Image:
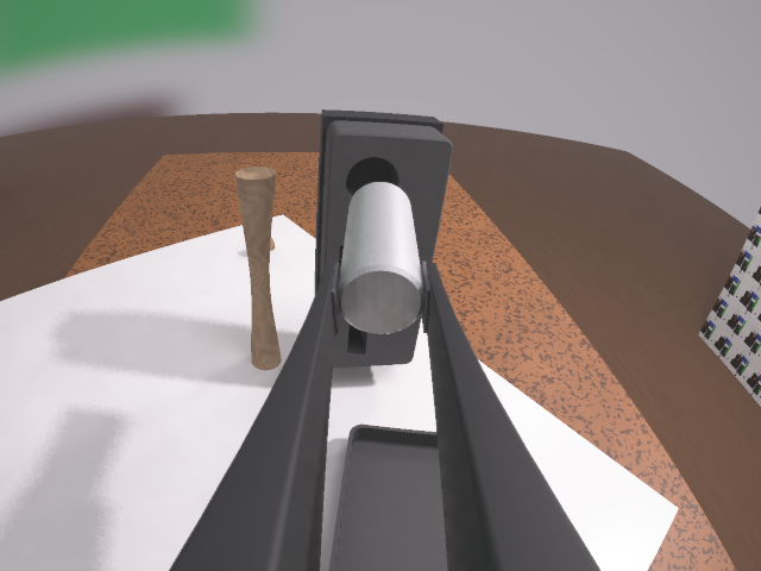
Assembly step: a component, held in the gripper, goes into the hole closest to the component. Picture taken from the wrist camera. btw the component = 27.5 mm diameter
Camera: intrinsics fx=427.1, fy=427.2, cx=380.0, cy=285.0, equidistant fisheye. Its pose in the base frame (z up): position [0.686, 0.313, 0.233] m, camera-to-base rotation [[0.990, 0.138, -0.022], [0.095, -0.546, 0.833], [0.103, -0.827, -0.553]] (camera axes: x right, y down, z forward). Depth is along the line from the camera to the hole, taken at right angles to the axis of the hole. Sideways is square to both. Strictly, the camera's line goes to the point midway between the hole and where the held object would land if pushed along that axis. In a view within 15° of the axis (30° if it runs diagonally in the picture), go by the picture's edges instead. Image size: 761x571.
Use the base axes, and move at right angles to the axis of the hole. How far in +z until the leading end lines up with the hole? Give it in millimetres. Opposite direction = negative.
-0.3
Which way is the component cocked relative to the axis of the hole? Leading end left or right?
right
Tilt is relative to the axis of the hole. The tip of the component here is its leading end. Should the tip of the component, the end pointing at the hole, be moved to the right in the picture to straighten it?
No
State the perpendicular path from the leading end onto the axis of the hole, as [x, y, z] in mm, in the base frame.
[2.4, 0.7, -0.3]
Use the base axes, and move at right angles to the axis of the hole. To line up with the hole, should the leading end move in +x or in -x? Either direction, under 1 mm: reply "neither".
+x
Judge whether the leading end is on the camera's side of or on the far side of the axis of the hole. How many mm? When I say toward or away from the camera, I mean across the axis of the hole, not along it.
1.4 mm to the camera's side
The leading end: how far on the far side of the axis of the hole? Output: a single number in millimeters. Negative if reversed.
-1.4
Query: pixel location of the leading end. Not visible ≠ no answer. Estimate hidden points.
(380, 209)
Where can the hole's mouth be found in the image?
(372, 182)
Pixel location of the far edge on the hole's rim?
(382, 204)
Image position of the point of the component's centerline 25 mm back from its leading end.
(380, 236)
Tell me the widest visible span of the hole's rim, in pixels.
53
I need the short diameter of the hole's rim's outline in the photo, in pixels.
48
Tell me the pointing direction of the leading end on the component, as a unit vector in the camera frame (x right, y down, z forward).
[-0.01, -0.58, 0.81]
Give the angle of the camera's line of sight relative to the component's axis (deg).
25
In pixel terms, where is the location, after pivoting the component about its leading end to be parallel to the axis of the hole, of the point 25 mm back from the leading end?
(391, 235)
